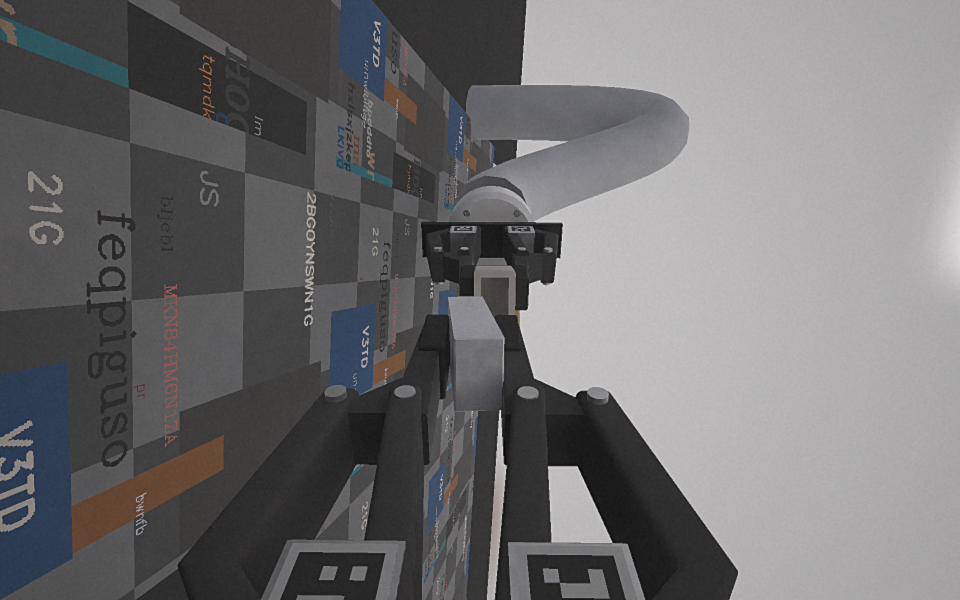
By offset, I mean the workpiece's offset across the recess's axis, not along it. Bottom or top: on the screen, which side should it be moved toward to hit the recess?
bottom

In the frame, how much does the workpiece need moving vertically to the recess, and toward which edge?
0.8 mm, toward the bottom edge

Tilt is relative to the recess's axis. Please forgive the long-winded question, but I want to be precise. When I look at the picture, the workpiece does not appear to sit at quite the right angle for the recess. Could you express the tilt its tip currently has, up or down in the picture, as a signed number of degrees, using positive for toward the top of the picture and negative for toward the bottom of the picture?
+2°

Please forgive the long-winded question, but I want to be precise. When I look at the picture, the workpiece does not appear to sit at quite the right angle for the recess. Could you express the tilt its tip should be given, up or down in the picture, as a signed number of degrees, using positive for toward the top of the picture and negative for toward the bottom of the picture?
-2°

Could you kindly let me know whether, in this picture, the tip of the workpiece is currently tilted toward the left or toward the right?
The tip is tilted toward the left.

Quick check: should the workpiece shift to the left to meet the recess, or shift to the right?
It should shift to the right.

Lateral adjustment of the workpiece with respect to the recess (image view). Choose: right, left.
Right
